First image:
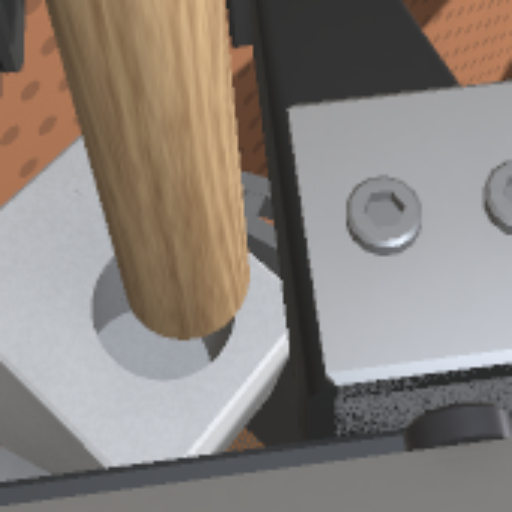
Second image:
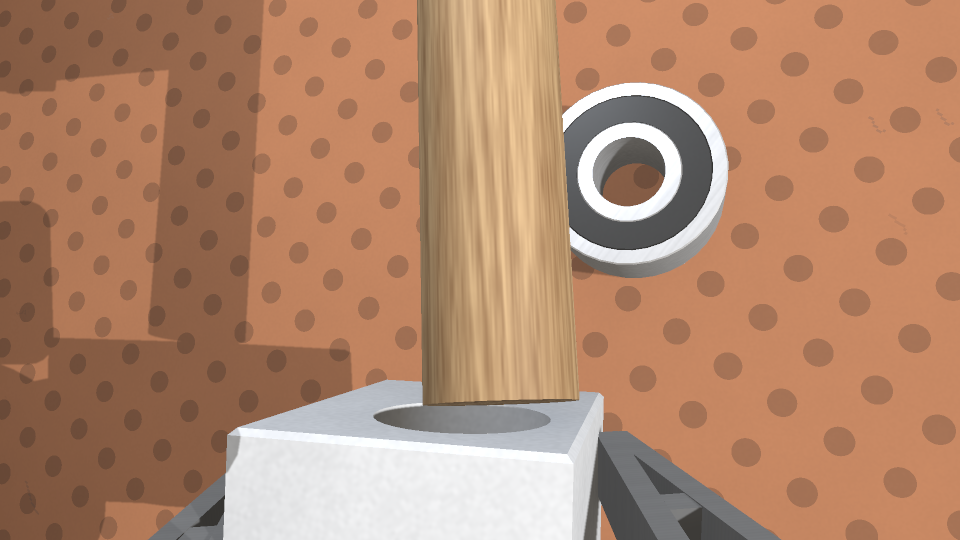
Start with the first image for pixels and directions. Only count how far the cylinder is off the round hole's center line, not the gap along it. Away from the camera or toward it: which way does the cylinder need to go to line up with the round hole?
toward
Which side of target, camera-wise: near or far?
Far.
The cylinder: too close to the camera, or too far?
Too far
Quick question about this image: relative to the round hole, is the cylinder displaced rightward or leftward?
It's displaced rightward.
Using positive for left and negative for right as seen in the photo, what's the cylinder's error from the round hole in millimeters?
-2.1 mm
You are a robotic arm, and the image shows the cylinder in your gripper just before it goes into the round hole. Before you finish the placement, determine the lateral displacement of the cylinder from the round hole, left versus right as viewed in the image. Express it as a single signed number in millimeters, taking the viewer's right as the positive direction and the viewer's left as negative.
+2.1 mm
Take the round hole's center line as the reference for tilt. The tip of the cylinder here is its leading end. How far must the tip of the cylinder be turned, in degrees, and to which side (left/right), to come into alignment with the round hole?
11.1 degrees, left
